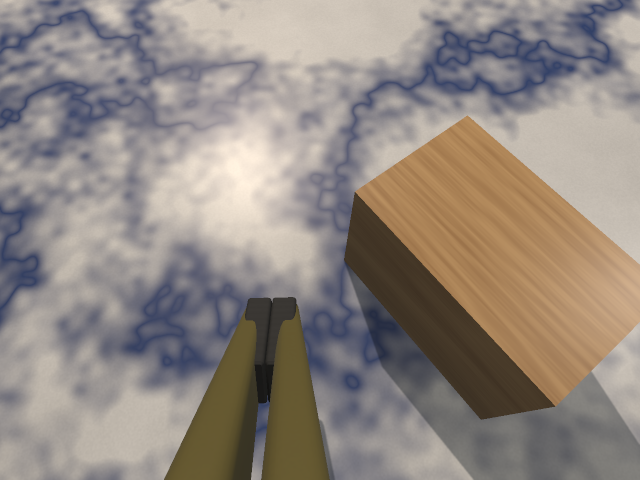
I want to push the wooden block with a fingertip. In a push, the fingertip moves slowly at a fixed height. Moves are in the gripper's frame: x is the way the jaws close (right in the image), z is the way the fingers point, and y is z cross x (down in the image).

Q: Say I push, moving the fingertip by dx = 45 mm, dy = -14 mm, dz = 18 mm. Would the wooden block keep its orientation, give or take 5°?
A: No

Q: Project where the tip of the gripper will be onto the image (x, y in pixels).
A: (432, 235)
